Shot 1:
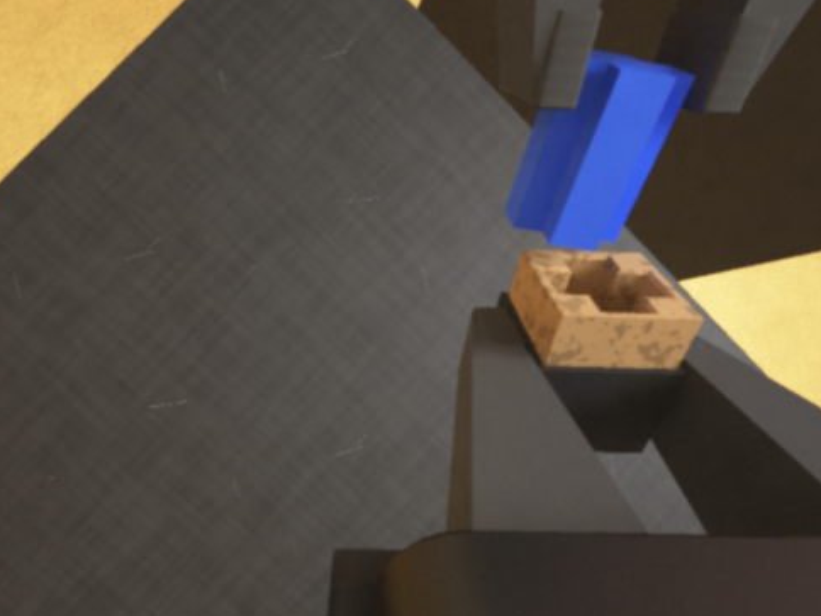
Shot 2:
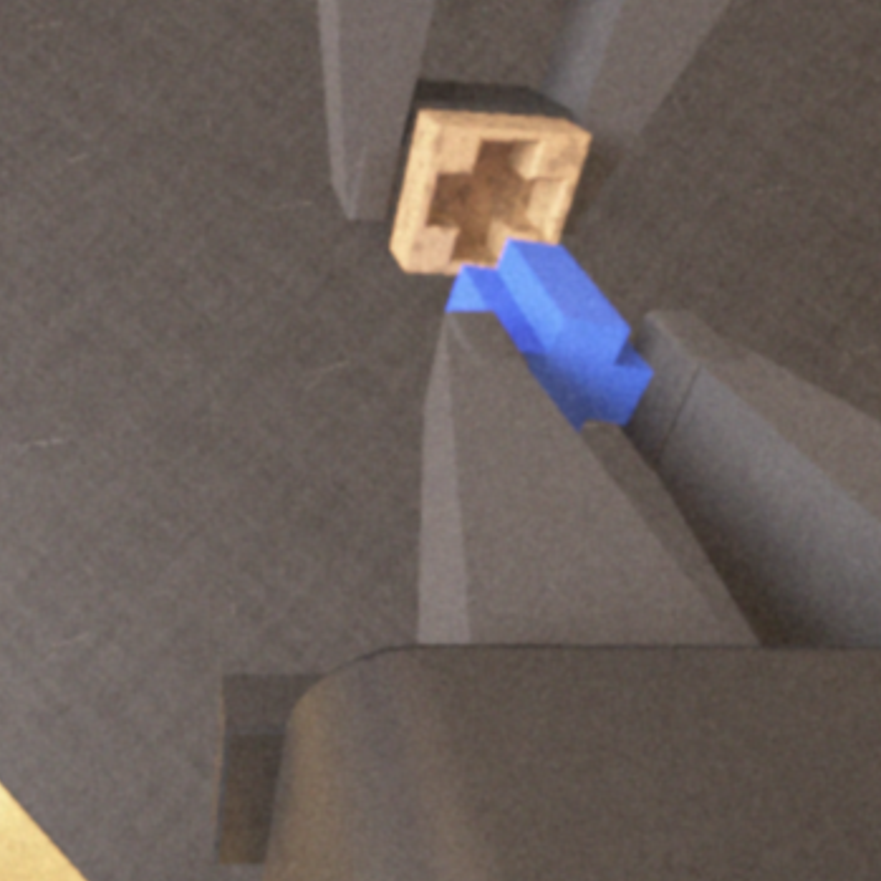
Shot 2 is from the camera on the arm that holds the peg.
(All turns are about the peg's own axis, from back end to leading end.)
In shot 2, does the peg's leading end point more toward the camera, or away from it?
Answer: Away
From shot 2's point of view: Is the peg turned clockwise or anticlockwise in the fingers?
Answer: Clockwise
